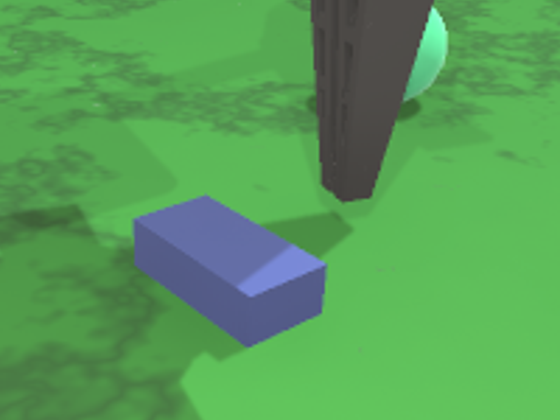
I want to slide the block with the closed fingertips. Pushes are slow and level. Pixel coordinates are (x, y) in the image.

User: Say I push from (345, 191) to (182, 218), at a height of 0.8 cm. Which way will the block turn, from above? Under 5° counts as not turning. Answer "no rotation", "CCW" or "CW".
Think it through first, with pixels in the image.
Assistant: In the image, it goes mostly left.
The center of mass is at (225, 264). Projected to the push's height, it's at (225, 258).
The push's line passes above the center of mass.
Pushing left, above the center of mass, turns it counterclockwise.
Answer: CCW
